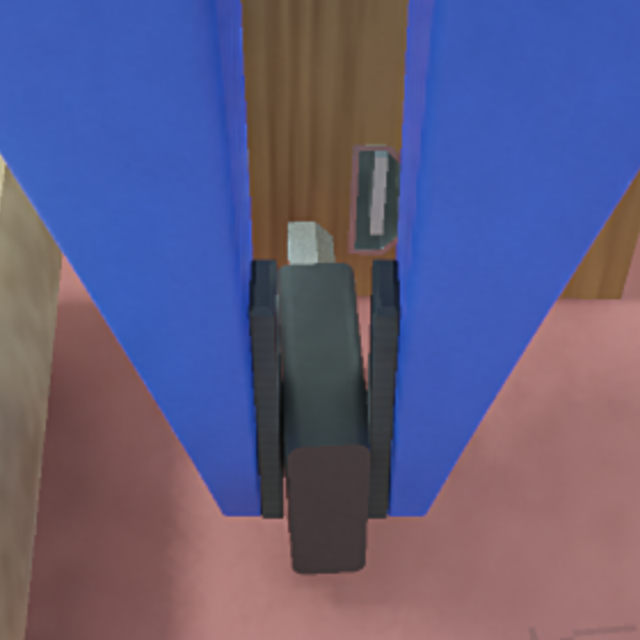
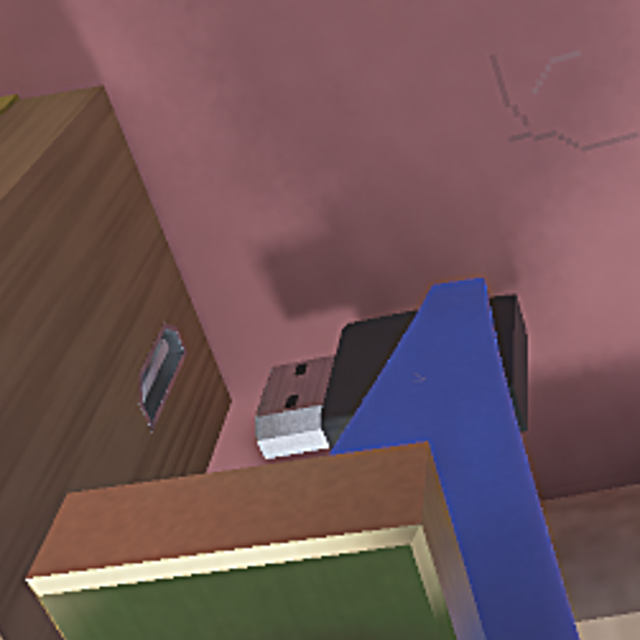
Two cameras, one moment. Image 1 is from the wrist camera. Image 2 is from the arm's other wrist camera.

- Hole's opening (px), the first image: (378, 202)
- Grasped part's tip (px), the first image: (310, 270)
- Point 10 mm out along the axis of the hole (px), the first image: (381, 268)
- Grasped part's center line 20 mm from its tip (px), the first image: (321, 419)
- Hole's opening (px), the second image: (161, 368)
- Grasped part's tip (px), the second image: (268, 406)
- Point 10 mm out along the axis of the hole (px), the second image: (244, 356)
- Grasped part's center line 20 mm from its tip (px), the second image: (430, 376)
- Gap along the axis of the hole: 10.7 mm
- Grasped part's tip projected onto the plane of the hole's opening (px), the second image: (182, 419)
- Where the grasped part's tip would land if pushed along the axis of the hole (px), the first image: (311, 200)
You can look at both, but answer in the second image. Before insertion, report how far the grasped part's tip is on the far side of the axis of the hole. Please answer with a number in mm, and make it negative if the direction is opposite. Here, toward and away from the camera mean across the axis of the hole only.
3.9
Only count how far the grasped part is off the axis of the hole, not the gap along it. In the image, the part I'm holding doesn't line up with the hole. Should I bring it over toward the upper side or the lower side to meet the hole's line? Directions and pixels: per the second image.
upper
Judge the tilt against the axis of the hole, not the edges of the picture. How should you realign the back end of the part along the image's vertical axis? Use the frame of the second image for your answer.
Tilt it down
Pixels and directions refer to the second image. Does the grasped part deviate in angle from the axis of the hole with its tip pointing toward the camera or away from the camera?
Away
